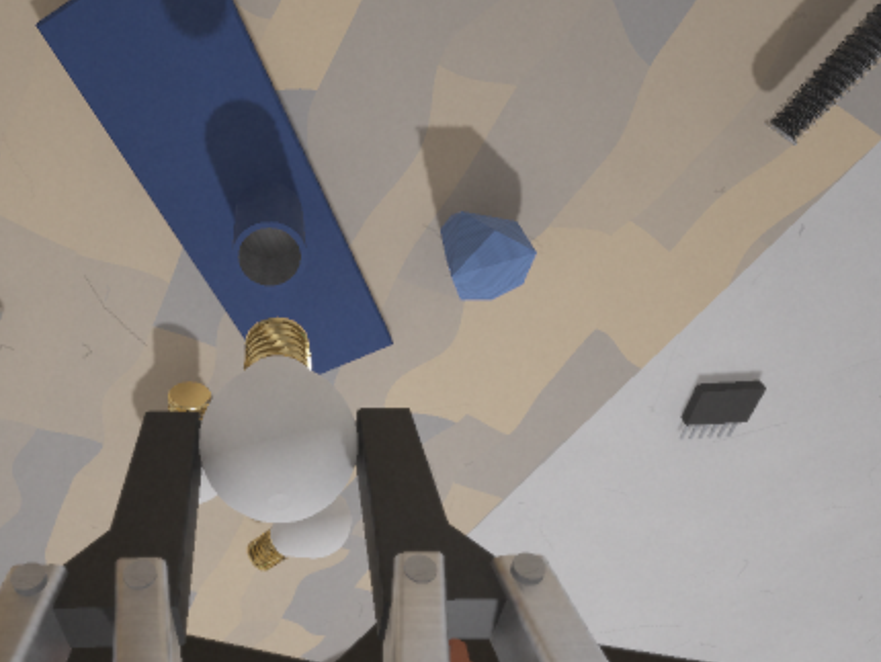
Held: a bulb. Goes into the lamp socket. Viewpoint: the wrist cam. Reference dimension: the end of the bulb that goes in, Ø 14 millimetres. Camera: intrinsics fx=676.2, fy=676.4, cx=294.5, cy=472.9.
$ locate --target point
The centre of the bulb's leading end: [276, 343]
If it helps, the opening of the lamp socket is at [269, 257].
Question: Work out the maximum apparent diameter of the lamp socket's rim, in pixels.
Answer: 63 px
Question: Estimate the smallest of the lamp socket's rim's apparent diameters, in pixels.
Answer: 57 px
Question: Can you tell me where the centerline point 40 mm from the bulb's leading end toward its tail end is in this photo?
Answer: [279, 479]
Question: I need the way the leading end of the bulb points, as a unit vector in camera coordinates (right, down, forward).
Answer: [-0.03, -0.72, 0.70]
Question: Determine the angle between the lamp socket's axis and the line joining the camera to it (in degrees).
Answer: 28°
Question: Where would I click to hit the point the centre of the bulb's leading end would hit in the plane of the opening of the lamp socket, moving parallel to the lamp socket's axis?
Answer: [274, 263]
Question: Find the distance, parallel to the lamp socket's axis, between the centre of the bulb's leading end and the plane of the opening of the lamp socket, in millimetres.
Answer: 34.0 mm
